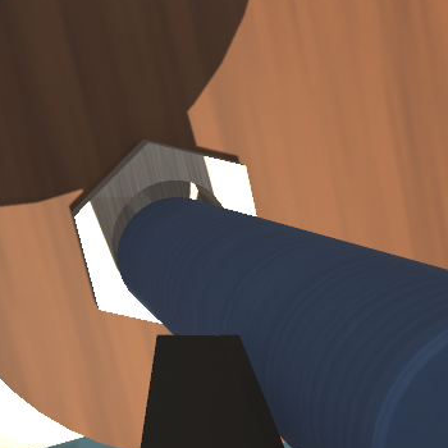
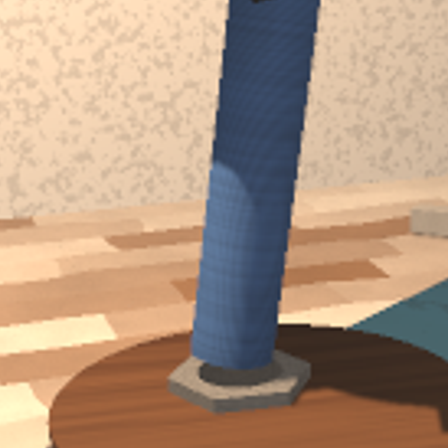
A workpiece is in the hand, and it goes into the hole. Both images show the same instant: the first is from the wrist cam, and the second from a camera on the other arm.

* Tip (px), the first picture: [175, 255]
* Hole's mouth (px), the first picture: [171, 239]
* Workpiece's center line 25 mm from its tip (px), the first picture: [208, 273]
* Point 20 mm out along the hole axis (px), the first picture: [202, 268]
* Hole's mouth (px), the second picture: [240, 370]
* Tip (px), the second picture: [231, 354]
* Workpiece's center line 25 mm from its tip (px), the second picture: [243, 254]
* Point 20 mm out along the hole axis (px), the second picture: [237, 292]
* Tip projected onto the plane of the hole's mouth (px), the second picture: [232, 370]
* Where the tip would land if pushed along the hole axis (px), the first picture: [169, 249]
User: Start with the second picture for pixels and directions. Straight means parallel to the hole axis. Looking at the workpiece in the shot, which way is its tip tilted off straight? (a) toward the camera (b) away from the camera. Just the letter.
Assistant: a
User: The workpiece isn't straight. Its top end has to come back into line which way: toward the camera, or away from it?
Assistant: toward
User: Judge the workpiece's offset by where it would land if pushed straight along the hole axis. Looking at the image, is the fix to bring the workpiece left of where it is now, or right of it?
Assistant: The fix is to bring it right.
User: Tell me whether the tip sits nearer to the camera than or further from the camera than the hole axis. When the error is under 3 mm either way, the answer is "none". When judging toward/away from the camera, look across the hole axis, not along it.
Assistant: none
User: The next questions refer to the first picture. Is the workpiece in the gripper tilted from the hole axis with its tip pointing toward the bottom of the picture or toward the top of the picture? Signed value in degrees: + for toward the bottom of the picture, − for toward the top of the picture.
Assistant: 8
